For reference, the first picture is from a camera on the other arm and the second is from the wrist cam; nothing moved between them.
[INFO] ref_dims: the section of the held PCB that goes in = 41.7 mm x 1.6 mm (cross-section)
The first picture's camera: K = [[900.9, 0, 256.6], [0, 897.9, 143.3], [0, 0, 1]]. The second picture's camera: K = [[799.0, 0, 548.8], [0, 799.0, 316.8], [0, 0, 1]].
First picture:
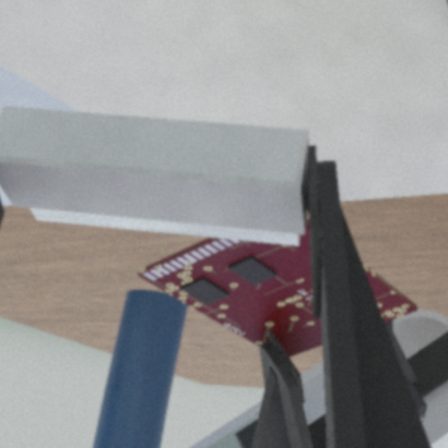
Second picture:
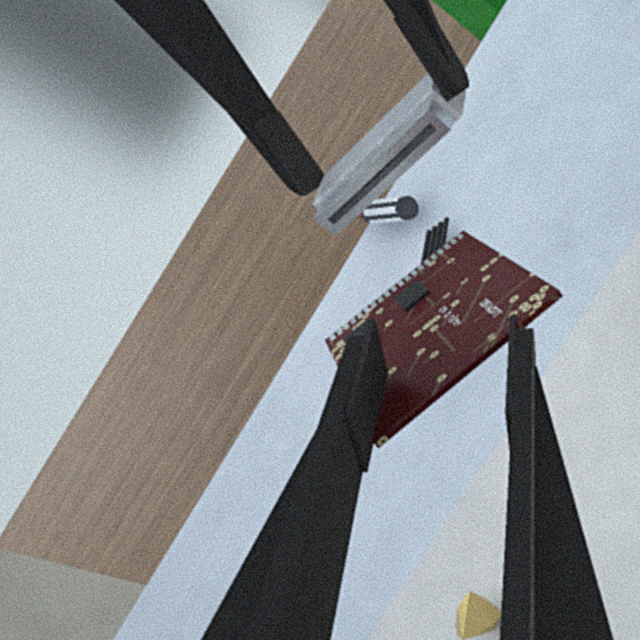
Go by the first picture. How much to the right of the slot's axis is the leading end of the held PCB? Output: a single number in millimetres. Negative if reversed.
5.7

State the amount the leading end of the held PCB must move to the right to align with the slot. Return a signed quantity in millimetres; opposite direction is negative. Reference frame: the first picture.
-5.7

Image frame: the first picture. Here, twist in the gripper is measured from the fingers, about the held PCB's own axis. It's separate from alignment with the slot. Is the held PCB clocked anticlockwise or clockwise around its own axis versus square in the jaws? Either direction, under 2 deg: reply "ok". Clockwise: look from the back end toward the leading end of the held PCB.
anticlockwise

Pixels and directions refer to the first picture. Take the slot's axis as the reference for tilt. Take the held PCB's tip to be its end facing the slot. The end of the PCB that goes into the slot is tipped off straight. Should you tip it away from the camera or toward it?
toward

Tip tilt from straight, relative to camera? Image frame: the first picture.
15° away from the camera.

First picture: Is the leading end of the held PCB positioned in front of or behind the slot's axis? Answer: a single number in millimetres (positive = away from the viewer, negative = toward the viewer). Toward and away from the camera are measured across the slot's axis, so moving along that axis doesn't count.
10.9

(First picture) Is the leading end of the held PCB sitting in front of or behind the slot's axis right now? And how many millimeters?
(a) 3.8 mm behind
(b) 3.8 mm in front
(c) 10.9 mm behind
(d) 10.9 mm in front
c

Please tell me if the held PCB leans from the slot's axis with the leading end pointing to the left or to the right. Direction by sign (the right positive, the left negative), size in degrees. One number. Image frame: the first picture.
-28

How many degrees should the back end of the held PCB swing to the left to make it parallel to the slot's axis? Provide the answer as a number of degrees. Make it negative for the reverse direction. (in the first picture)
28

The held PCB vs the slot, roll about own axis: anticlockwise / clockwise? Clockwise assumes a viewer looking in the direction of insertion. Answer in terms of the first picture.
clockwise

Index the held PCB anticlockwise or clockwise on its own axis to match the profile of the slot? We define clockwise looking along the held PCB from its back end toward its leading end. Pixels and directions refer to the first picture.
anticlockwise
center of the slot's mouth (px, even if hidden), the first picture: (169, 213)
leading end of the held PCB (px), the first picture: (208, 240)
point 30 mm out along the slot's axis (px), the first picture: (193, 280)
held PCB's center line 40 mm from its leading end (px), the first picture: (308, 308)
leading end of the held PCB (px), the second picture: (396, 286)
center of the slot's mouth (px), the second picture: (379, 176)
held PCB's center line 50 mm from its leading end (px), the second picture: (457, 353)
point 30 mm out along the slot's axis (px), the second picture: (359, 241)
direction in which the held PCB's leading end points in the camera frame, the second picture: [-0.39, -0.28, 0.88]
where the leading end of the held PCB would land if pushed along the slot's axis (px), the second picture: (415, 204)
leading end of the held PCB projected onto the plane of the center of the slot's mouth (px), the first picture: (183, 155)
